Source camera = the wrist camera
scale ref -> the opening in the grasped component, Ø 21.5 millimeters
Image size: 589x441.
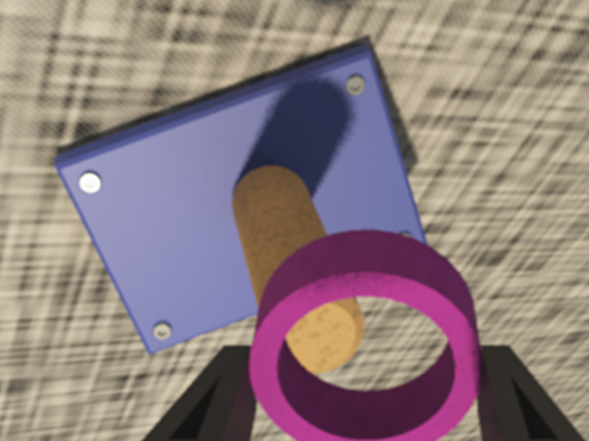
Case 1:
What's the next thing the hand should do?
Tilt the grasped component's back end 14 degrees to the right, pivoting on its leading end. Move the grasped component 7 mm to the left and 21 mm away from the viewer. Then guide it straight on.
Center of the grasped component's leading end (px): (367, 324)
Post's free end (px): (317, 336)
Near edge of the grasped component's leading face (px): (332, 232)
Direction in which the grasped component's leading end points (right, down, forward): [0.00, -0.57, 0.82]
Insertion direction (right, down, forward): [-0.22, -0.48, 0.85]

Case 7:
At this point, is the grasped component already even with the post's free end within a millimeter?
No
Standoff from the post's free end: 37 mm
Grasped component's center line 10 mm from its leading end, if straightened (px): (384, 363)
